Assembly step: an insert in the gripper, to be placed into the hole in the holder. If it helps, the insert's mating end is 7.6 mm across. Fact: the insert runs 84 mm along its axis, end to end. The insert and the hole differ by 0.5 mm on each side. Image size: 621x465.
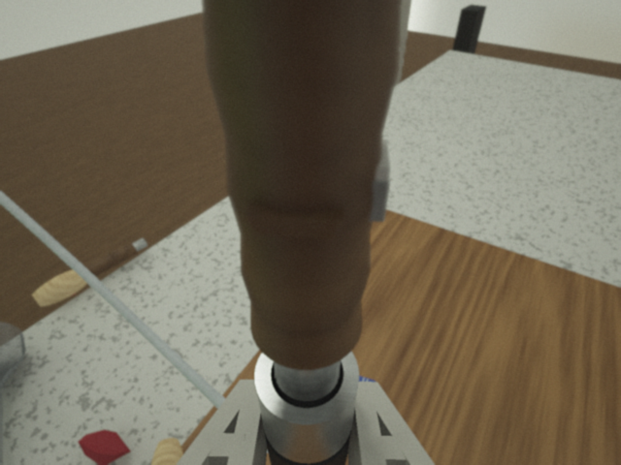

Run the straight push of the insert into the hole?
Yes. It's lined up and straight, so push it straight in.

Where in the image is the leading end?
[307, 371]

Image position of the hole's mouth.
[307, 371]

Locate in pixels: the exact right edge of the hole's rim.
[343, 371]

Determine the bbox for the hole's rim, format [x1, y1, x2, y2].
[270, 340, 343, 408]

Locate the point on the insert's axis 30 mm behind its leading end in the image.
[303, 136]

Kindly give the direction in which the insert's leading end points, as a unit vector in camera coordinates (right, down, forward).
[0.00, 0.76, 0.65]

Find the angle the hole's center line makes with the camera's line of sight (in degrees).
30°

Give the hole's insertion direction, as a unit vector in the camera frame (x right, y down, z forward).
[0.00, 0.76, 0.65]

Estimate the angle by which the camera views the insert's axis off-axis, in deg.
30°

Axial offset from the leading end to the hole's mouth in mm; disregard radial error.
0.2 mm

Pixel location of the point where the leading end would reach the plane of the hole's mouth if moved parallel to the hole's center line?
[307, 371]

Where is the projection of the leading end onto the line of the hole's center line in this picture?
[307, 371]

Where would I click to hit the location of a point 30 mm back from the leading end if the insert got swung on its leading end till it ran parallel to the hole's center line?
[303, 136]

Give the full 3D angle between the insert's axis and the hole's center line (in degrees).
0°
